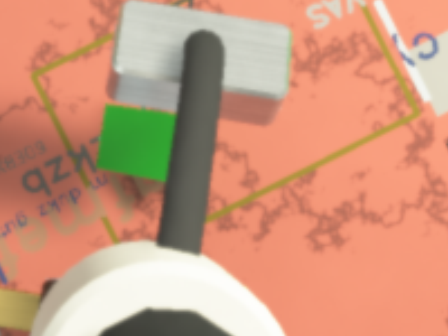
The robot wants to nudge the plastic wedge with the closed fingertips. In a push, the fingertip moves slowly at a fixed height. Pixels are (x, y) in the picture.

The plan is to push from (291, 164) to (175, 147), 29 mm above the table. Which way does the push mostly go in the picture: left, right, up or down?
left

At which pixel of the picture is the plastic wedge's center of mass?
(155, 144)

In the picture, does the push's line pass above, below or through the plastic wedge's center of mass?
Through it

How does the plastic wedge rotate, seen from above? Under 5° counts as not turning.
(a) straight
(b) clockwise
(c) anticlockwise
a
